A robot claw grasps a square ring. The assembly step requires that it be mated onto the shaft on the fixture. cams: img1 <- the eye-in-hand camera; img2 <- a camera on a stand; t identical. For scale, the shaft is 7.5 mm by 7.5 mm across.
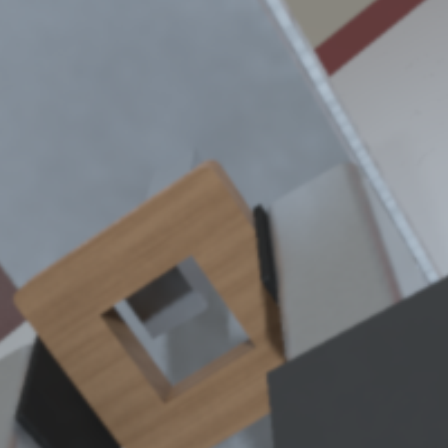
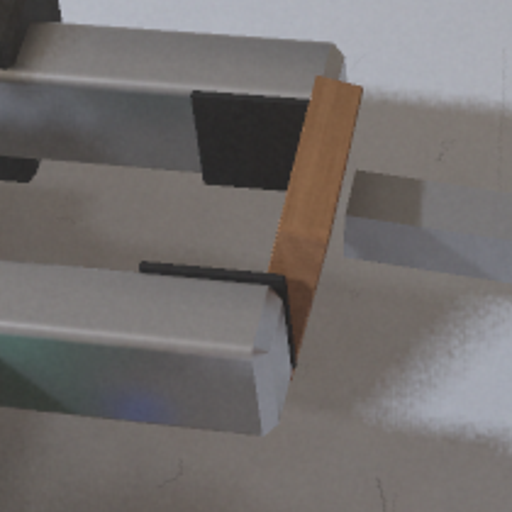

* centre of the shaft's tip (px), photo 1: (162, 299)
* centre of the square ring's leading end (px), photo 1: (185, 316)
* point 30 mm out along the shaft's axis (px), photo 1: (134, 428)
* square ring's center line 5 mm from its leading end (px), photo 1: (179, 328)
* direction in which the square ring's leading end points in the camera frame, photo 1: [0.06, -0.29, 0.95]
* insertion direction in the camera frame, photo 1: [-0.01, -0.41, 0.91]
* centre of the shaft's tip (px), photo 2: (349, 213)
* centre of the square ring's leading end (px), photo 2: (327, 234)
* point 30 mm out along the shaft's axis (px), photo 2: (106, 175)
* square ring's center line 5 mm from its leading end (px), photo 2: (287, 224)
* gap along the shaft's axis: 2.2 mm
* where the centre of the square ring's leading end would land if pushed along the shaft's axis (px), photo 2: (346, 237)
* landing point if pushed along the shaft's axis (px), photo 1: (186, 308)
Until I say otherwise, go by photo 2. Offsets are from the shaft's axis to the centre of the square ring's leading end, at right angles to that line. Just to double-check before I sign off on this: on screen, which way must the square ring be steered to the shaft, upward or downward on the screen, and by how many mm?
Upward, 3.0 mm
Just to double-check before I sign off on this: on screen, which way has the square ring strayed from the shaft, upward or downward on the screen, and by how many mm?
Downward, 3.0 mm
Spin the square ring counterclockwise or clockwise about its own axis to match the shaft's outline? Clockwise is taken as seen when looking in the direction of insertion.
clockwise
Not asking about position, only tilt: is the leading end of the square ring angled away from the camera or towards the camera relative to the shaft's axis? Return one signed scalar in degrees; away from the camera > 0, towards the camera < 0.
7
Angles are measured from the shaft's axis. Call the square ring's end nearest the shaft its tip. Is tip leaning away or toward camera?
away
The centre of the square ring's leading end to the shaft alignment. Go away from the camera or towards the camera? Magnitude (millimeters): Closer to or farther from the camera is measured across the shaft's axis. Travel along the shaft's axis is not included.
0.6 mm towards
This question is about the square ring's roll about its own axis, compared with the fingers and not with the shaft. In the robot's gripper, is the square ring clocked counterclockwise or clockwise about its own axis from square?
counterclockwise
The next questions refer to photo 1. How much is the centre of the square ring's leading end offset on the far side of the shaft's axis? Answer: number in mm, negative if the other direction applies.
0.5
